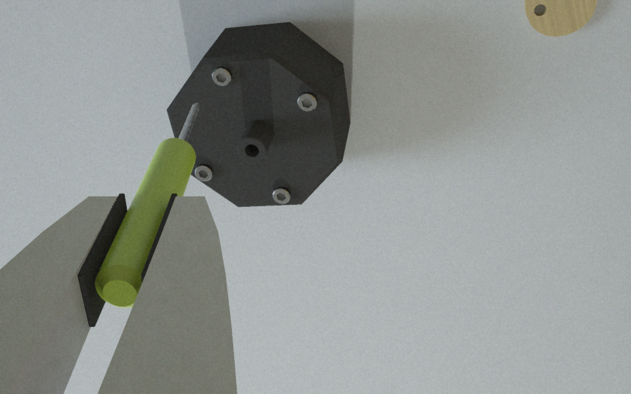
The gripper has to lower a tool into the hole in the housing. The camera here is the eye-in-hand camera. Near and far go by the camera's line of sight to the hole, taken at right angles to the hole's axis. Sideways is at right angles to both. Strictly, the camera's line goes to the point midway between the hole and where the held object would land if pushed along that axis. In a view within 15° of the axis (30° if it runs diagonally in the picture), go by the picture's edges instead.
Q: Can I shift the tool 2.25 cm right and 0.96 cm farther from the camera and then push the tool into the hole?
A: No. Swing the tool's back end 5° left and 7° farther from the camera, pivoting on its leading end. Then make that move, and guide it straight in.
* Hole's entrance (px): (251, 150)
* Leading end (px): (197, 102)
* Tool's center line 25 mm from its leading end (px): (183, 136)
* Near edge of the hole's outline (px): (254, 145)
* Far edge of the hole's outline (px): (248, 156)
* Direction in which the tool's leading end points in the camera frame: [0.00, -0.50, 0.86]
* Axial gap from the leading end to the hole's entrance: 0.62 cm
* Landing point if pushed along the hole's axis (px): (203, 94)
